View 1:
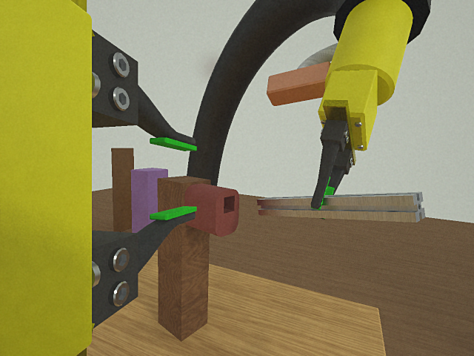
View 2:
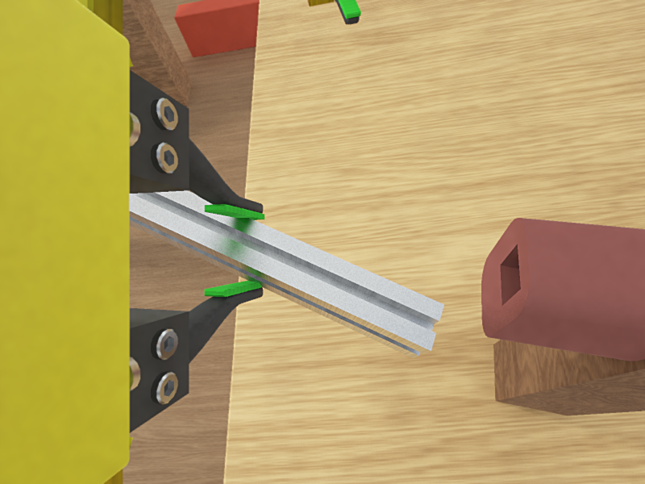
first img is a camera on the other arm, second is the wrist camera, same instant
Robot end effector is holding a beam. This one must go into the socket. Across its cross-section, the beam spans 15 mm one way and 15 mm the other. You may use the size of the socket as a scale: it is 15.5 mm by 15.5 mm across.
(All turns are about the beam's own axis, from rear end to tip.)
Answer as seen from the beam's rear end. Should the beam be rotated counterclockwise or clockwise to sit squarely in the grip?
clockwise
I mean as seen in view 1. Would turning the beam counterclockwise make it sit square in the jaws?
no
